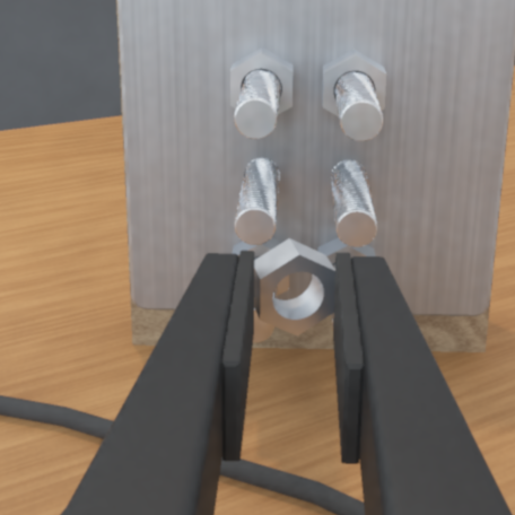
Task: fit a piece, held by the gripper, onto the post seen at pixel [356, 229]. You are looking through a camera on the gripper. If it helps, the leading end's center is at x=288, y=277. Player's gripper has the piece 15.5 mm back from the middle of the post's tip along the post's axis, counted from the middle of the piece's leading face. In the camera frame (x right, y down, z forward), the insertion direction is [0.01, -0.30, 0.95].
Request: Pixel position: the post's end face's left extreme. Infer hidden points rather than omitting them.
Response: x=336, y=230
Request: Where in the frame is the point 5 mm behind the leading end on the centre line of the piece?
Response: x=295, y=290
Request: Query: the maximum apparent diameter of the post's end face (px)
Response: 41
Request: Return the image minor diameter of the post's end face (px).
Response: 37
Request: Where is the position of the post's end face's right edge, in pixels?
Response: x=377, y=228
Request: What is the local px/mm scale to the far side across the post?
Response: 4.9
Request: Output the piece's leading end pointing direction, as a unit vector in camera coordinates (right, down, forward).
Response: [-0.25, -0.28, 0.92]
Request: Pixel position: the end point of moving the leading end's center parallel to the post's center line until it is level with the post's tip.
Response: x=289, y=239
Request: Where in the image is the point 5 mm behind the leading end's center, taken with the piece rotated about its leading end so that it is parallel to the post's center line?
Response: x=287, y=291
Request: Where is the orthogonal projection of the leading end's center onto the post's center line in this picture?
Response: x=362, y=266
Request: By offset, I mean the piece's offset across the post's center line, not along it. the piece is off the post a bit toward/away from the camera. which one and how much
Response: away, 1 mm
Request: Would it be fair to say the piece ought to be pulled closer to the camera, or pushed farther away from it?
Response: pulled
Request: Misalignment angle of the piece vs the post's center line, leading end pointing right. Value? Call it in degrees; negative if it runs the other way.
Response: -15
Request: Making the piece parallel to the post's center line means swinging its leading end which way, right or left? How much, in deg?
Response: 15° right
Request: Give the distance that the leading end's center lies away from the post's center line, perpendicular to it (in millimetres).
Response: 13
